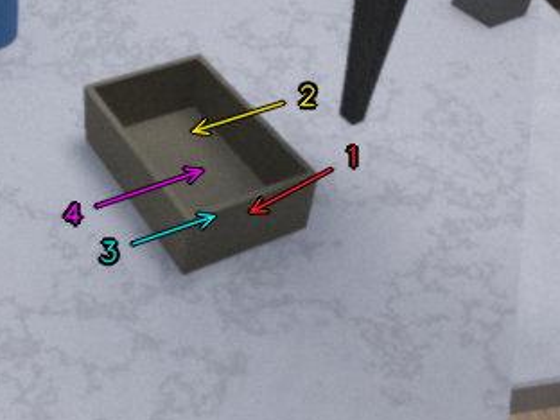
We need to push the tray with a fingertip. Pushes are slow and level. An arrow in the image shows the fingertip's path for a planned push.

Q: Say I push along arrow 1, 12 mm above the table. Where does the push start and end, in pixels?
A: From [331, 169] to [251, 211]

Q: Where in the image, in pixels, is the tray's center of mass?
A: [191, 162]

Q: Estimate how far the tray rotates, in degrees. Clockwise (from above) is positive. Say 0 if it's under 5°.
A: 22
